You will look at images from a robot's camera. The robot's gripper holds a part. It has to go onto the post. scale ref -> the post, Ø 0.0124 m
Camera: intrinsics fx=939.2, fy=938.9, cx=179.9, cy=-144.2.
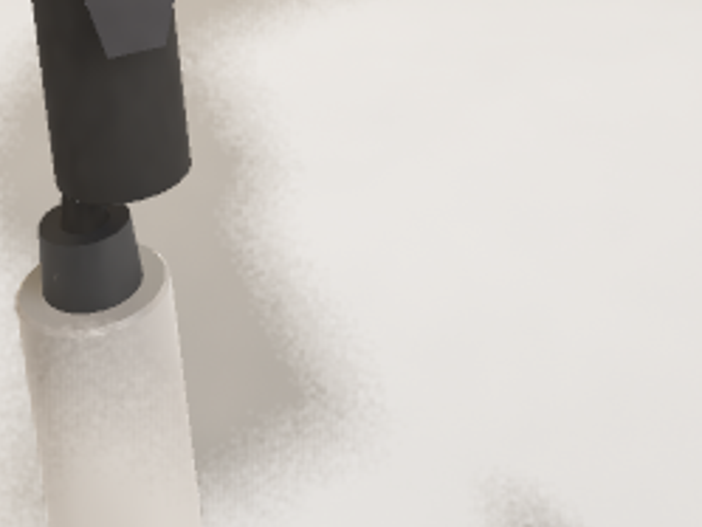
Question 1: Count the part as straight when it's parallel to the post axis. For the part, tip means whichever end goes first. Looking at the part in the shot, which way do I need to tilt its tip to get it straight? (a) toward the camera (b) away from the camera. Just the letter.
b
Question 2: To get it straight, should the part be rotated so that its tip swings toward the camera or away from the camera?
Away from the camera
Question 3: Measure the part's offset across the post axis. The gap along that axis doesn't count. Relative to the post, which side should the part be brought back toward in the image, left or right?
Left
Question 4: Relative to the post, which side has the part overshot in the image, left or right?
Right
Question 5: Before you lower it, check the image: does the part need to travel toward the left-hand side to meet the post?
Yes
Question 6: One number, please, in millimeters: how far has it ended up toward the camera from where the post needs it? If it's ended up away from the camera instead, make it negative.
+1.6 mm
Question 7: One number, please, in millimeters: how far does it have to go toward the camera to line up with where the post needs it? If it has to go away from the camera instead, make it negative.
-1.6 mm
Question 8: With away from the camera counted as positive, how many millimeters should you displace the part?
1.6 mm
